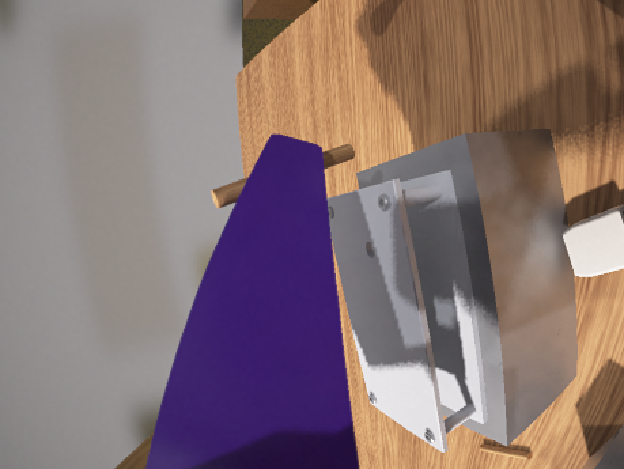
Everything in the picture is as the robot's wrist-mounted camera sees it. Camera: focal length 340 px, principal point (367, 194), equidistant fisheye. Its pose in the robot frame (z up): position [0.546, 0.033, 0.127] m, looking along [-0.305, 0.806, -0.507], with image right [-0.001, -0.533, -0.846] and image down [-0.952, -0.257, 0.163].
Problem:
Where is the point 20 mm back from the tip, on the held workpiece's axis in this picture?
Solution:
(290, 171)
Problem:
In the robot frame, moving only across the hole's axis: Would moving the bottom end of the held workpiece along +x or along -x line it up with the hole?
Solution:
-x
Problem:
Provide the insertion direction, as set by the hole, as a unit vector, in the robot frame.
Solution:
[0.00, 0.00, -1.00]
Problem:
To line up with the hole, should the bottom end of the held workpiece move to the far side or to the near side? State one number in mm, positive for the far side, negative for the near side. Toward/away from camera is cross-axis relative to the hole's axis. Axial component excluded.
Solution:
6.5
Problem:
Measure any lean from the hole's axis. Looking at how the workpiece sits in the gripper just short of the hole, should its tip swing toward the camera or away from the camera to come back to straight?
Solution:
Its tip should swing 5° toward the camera.
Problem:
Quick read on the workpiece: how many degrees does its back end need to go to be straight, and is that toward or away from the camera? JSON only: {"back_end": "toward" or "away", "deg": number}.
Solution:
{"back_end": "away", "deg": 5}
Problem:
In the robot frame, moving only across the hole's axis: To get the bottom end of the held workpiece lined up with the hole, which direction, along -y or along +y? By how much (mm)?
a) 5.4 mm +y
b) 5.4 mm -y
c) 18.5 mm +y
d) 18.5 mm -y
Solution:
b
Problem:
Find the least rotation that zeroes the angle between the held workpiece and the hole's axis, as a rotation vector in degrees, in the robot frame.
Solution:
[-8, 8, 0]
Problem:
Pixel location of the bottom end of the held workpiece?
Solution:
(349, 151)
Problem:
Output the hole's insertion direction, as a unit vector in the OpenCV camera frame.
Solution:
[0.85, -0.16, 0.51]
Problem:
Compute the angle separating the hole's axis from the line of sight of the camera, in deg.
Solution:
61
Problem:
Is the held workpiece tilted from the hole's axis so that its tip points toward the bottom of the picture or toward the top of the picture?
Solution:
up
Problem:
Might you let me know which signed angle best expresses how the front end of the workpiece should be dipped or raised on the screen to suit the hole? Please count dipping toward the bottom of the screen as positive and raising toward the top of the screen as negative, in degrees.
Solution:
+11°
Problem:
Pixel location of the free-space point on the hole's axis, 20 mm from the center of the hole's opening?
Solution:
(312, 266)
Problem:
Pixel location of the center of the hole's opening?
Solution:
(370, 249)
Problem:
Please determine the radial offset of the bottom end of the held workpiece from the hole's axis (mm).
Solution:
31.4
